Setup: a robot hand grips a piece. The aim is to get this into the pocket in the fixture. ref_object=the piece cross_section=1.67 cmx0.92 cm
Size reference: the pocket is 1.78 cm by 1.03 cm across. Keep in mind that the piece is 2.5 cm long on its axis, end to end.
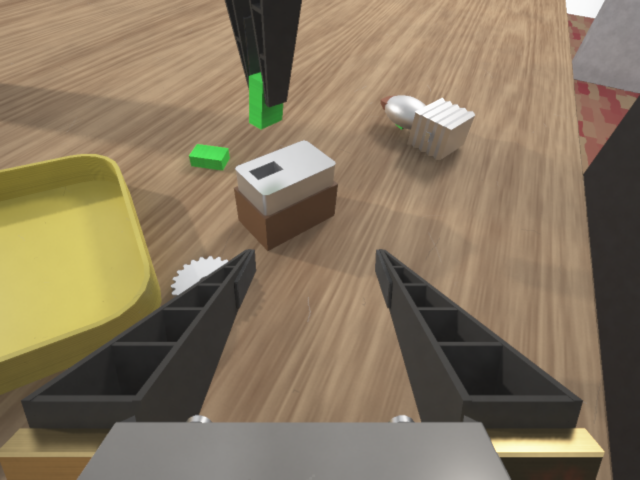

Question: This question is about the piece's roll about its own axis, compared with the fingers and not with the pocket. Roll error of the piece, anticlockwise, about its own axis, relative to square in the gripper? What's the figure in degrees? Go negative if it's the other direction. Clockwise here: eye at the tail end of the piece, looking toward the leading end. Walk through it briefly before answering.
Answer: Across its leading end, its midline runs from [259, 118] to [272, 124]
Square in the fingers, that would run from [261, 117] to [270, 125]
So it's rolled about 16° anticlockwise
Final answer: 16
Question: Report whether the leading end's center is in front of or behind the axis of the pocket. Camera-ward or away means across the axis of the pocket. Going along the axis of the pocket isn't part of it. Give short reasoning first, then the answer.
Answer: Leading end at [265, 121], pocket at [266, 170]
Gap along the axis ≈ 25.3 mm
Pushed straight in, it lands at [268, 160]
Its miss has a component of 10.1 px away from the viewer
Scale that way ≈ 1.01 px/mm
Offset = 10.1 / 1.01 = 10.0 mm
Final answer: behind
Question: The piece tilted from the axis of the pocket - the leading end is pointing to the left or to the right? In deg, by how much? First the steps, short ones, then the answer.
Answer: Leading end at [265, 121]
10 mm back along its center line: [266, 104]
If it were straight, that would be at [264, 104]
The difference has a component of 1.6 px to the right
At about 1.91 px/mm, that's 1.6 / 1.91 = 0.8 mm
Its tail end leans asin(0.8 / 10) = 5° that way, so its leading end points to the left
Final answer: left, 5 degrees
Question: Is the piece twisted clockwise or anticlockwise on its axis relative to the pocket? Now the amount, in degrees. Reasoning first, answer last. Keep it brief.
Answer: Across its leading end, its midline runs from [259, 118] to [272, 124]
Matched to the pocket, that would run from [261, 117] to [270, 125]
So it's rolled about 12° anticlockwise
Final answer: anticlockwise, 12 degrees
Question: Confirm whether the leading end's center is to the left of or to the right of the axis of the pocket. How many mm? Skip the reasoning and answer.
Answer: right, 1.4 mm
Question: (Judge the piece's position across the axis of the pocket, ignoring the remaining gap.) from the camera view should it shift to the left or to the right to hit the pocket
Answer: to the left
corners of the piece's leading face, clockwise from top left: [248, 122], [270, 113], [282, 120], [261, 129]
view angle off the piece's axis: 61 degrees
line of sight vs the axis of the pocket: 54 degrees
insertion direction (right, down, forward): [-0.06, 0.68, 0.73]
